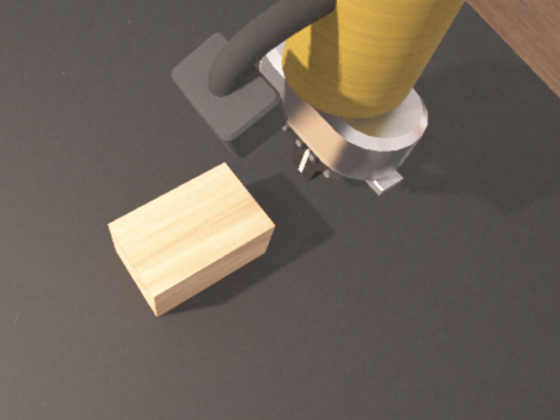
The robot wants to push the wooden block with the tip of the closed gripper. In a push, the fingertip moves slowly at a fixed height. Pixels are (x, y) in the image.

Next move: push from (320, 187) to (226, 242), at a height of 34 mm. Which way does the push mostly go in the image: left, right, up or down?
left

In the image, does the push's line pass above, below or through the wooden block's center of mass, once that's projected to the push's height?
Below it

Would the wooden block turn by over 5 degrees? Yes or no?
Yes
